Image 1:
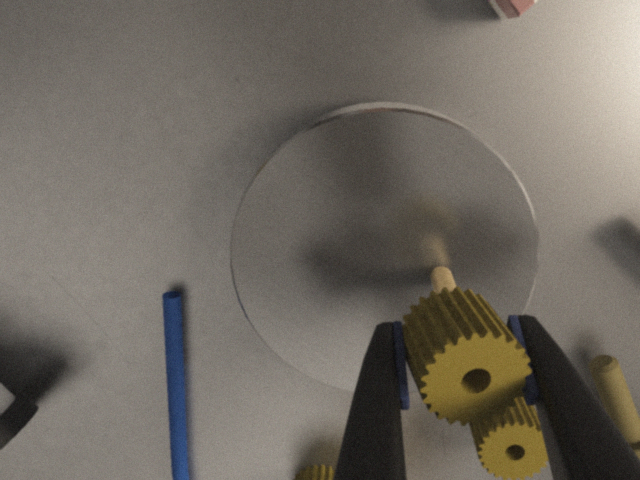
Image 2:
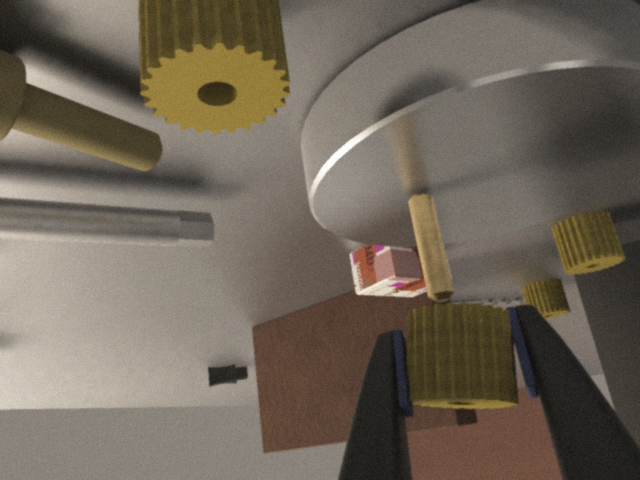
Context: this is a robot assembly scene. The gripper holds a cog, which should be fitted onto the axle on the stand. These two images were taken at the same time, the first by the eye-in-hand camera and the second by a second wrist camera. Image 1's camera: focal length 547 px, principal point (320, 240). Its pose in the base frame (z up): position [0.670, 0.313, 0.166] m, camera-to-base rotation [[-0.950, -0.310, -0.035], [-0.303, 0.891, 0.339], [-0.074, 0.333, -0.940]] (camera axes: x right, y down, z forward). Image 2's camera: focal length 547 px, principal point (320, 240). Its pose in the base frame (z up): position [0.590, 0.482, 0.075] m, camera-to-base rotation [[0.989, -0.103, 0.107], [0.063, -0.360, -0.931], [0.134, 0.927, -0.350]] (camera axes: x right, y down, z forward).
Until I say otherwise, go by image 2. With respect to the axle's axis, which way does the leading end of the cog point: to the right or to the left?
Right
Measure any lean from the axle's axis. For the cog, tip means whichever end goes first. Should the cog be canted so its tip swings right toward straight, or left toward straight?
Left
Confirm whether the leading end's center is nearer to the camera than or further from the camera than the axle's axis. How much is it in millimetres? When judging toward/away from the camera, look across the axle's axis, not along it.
Nearer, 0.7 mm
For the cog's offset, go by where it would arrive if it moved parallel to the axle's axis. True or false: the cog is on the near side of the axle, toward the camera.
True
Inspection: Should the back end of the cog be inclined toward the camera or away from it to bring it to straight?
The back end should be inclined 3.7° away from the camera.
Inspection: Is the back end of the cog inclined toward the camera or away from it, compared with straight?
The back end is inclined 3.7° toward the camera.
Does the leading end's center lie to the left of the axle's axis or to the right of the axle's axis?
Right
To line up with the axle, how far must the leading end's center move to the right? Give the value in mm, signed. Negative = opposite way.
-2.6
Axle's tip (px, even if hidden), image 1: (455, 318)
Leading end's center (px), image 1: (446, 330)
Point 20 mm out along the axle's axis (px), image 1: (471, 365)
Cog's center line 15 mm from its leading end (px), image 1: (469, 369)
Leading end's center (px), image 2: (457, 315)
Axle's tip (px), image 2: (442, 300)
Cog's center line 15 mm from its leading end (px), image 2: (461, 385)
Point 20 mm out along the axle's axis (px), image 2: (462, 390)
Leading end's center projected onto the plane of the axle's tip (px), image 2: (453, 297)
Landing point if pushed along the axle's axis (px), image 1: (444, 321)
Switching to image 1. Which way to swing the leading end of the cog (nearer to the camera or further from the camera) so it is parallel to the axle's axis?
Further
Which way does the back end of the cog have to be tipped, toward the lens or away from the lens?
Toward the lens
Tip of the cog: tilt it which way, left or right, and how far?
8.2° to the right
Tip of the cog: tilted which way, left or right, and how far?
8.2° to the left
